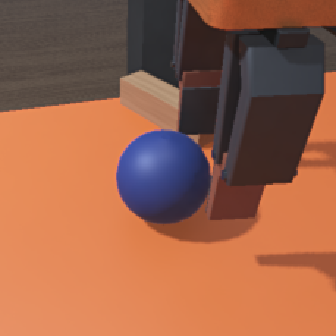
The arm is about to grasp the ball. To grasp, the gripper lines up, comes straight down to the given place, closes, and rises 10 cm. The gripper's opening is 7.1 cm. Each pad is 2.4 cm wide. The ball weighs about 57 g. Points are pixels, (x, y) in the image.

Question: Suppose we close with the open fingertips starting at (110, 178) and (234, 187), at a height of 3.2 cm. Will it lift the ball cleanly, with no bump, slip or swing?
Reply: Yes
